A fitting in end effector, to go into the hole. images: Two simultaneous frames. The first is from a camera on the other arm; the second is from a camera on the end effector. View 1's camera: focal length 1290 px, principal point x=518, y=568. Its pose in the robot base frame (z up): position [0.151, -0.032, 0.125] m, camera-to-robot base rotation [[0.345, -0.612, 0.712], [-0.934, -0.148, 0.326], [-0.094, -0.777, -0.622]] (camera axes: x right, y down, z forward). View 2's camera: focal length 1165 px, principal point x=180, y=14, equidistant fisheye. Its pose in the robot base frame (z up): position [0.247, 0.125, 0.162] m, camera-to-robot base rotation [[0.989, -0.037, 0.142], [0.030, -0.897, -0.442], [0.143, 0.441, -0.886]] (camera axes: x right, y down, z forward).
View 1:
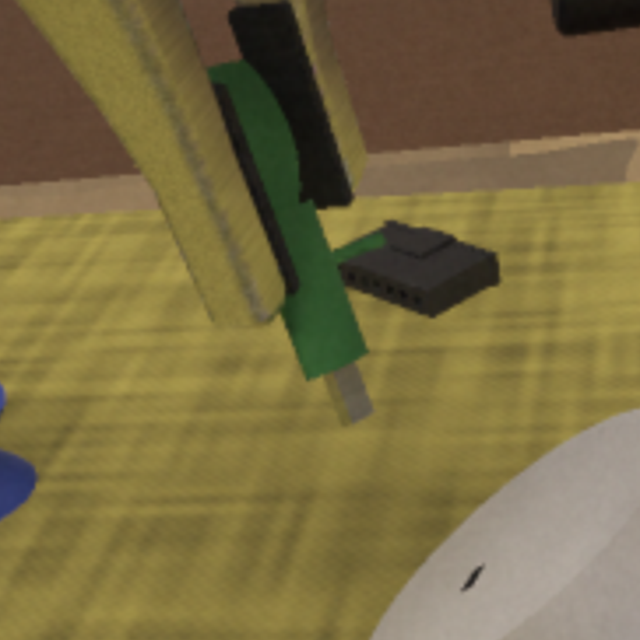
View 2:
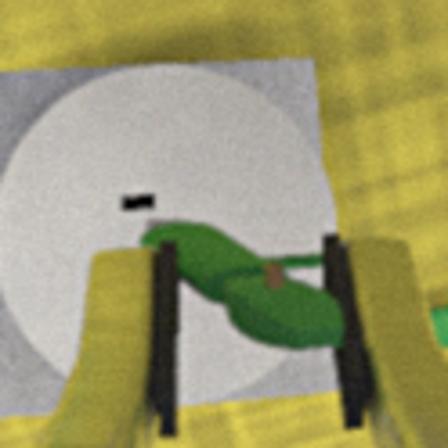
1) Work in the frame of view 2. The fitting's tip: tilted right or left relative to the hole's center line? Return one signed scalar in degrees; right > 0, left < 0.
-14
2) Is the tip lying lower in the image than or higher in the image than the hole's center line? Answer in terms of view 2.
Lower
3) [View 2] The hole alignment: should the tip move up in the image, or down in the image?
Up
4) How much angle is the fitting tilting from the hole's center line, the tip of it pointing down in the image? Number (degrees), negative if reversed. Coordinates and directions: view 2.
-16
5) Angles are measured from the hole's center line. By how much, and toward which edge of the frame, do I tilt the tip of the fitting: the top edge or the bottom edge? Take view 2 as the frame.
16° toward the bottom edge
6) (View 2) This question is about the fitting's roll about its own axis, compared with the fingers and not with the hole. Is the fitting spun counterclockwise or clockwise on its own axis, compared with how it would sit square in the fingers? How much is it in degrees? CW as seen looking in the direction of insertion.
Unclear from this view: somewhere between 24° clockwise and 5° counterclockwise. I'd look again from closer, or from another side.
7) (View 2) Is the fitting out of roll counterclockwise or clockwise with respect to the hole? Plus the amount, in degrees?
Hard to tell from this view: somewhere between 8° clockwise and 21° counterclockwise. I'd look again from closer, or from another side.
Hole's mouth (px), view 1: x=472, y=578
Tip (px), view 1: x=358, y=419
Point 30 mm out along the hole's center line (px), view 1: x=308, y=401
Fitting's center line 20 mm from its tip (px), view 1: x=296, y=256
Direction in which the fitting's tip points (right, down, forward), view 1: [0.32, 0.90, 0.30]
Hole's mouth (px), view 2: x=138, y=202
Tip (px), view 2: x=161, y=224
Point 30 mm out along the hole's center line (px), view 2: x=162, y=194
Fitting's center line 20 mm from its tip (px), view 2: x=226, y=272
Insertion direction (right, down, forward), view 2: [-0.13, 0.19, 0.97]
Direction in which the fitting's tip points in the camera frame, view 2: [-0.37, -0.10, 0.92]
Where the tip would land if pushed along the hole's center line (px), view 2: x=142, y=227
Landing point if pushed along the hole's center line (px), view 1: x=493, y=566
